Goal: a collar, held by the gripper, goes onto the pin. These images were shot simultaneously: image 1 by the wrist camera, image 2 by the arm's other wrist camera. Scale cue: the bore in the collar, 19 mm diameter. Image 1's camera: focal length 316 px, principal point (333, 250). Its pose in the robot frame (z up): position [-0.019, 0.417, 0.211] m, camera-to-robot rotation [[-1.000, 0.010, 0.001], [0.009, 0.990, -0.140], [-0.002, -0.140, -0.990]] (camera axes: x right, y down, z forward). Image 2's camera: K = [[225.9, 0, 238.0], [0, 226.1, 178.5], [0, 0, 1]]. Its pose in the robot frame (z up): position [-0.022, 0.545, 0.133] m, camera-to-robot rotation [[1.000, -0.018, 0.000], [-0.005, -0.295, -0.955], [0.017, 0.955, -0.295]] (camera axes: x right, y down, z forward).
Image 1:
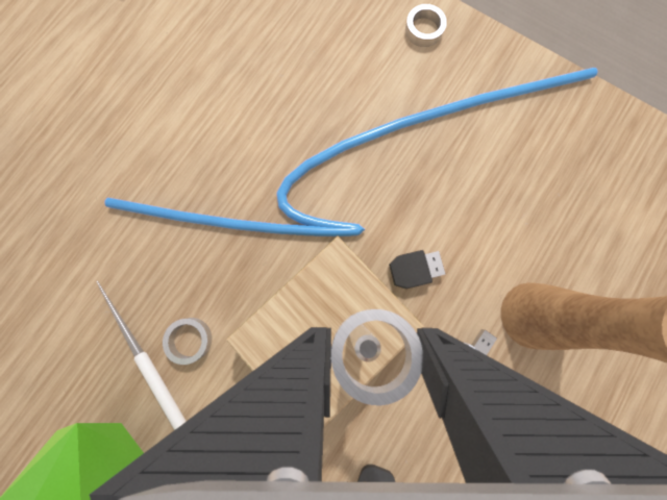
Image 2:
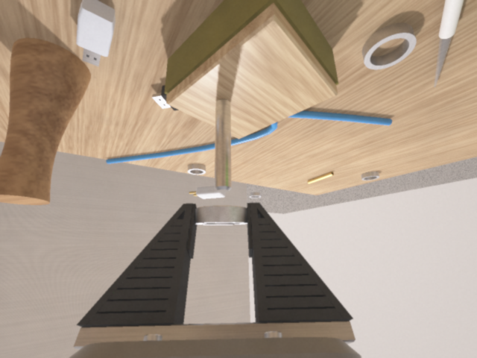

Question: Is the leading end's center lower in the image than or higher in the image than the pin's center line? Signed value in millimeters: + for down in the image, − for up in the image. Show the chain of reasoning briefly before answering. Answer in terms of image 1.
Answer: Leading end at (373, 352), pin at (368, 349)
Gap along the axis ≈ 8.9 mm
Pushed straight on, it lands at (370, 347)
Its miss has a component of 1.3 px up in the image
Scale that way ≈ 3.2 px/mm
Offset = 1.3 / 3.2 = 0.4 mm
Answer: -0.4
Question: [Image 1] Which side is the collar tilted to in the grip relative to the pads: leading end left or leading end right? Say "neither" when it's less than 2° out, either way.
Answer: neither
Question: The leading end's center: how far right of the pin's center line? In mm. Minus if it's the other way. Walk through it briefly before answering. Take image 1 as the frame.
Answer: Leading end at (373, 352), pin at (368, 349)
Gap along the axis ≈ 8.9 mm
Pushed straight on, it lands at (370, 347)
Its miss has a component of 1.8 px right
Scale that way ≈ 3.09 px/mm
Offset = 1.8 / 3.09 = 0.6 mm
Answer: 0.6
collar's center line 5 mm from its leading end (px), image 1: (375, 354)
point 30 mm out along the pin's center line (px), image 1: (382, 371)
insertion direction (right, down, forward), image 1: [0.00, 0.14, 0.99]
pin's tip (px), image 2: (222, 190)
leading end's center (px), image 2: (221, 208)
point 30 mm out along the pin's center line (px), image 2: (222, 253)
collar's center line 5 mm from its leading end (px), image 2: (221, 218)
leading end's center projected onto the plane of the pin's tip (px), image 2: (221, 191)
